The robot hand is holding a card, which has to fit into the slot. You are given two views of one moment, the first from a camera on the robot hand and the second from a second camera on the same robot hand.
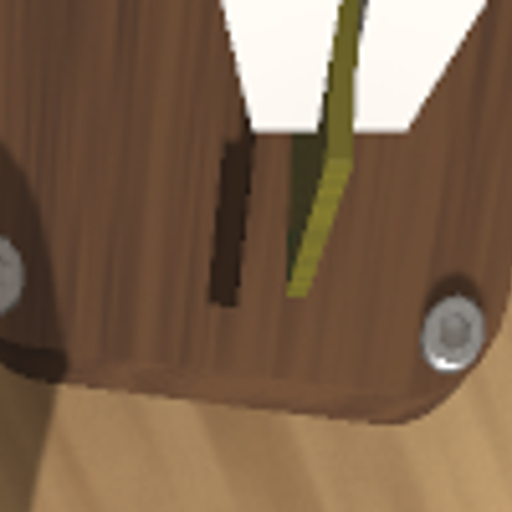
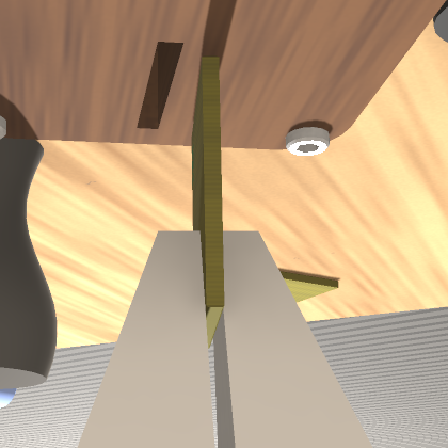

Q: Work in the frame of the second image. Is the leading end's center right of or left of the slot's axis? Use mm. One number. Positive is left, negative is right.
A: -6.2

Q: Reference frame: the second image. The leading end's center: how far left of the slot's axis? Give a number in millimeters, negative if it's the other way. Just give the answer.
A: -6.2

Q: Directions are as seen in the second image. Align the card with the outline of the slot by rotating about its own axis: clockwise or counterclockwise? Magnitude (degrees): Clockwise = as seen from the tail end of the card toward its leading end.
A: Clockwise, 6°

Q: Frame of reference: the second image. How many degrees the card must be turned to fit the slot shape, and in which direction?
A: 6° clockwise
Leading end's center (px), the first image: (300, 152)
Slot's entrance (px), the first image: (237, 156)
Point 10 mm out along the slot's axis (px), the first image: (244, 108)
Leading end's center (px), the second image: (203, 99)
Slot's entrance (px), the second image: (158, 89)
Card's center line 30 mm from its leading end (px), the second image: (207, 314)
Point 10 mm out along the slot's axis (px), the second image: (158, 158)
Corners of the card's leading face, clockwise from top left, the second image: (201, 55), (218, 55), (205, 136), (191, 136)
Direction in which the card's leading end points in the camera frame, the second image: [0.00, -0.97, 0.24]
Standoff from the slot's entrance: 1.4 mm
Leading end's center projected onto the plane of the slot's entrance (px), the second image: (203, 90)
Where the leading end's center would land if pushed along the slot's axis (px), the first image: (299, 158)

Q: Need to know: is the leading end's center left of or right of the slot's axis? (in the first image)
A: Right

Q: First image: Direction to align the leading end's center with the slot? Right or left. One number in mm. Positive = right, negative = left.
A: -6.1
